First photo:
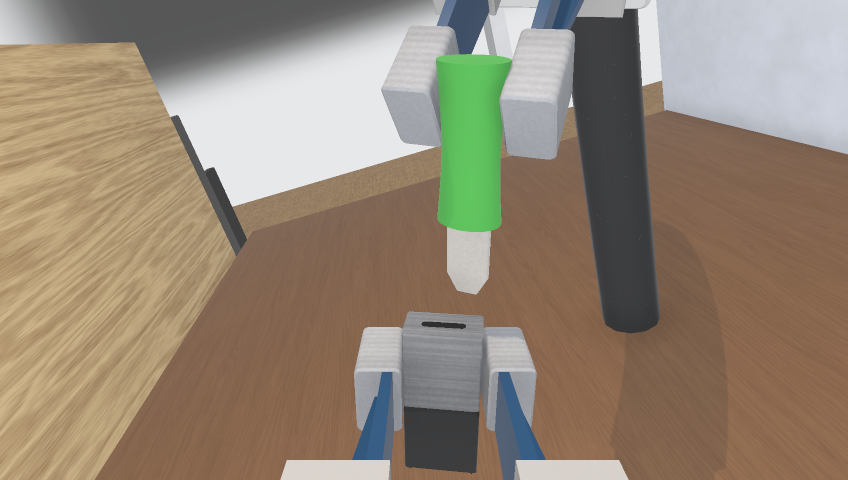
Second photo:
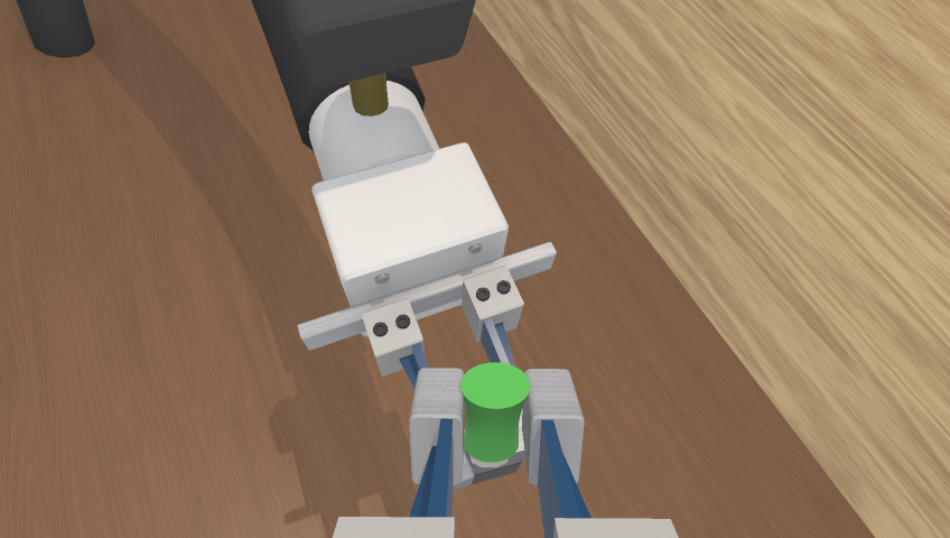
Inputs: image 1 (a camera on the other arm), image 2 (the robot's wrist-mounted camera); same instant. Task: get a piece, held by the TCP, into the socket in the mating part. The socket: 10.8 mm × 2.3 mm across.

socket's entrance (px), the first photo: (443, 325)
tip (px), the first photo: (466, 291)
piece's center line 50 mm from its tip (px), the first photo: (472, 85)
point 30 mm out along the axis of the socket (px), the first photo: (445, 206)
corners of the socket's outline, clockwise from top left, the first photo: (422, 321), (466, 323), (465, 329), (421, 326)
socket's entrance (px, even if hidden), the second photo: (497, 439)
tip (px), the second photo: (488, 465)
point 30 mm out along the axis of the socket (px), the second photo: (505, 412)
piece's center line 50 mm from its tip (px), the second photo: (494, 394)
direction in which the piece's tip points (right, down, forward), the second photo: [-0.01, 0.60, 0.80]
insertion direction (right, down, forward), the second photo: [-0.04, 0.50, 0.87]
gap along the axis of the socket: 5 mm
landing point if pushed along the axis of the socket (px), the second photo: (487, 468)
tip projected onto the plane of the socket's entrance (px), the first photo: (466, 309)

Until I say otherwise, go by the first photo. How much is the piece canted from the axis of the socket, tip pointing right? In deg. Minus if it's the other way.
0

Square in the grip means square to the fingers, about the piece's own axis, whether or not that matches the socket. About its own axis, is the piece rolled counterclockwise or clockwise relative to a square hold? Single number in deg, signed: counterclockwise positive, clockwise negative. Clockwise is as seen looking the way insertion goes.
0

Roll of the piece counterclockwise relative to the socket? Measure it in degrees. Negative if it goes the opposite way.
-15

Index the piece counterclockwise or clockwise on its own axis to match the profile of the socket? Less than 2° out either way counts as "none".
counterclockwise

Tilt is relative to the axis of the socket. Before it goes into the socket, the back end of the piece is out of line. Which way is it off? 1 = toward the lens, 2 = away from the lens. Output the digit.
1

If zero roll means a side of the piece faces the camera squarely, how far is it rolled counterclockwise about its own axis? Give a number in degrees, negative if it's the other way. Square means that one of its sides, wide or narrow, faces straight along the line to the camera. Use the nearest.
-17

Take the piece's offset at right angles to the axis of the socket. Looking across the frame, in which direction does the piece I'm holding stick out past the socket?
To the right.

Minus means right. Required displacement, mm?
5 mm

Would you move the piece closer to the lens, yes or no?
Yes

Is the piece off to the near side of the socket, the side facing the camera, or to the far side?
far
